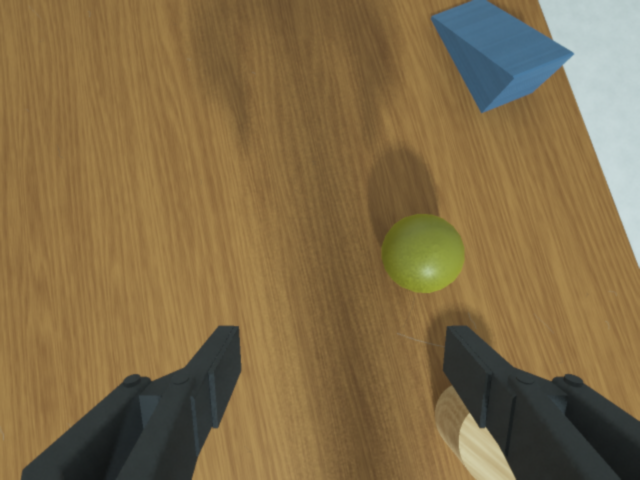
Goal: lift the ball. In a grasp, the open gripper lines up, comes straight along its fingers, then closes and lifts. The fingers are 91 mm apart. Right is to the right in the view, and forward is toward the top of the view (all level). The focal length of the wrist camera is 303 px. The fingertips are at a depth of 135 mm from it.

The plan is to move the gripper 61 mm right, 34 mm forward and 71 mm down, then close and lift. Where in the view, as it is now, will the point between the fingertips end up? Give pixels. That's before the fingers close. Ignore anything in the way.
(421, 276)

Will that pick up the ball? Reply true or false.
true

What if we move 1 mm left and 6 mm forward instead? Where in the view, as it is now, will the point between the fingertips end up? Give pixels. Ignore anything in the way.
(339, 334)

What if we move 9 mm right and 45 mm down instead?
(352, 332)
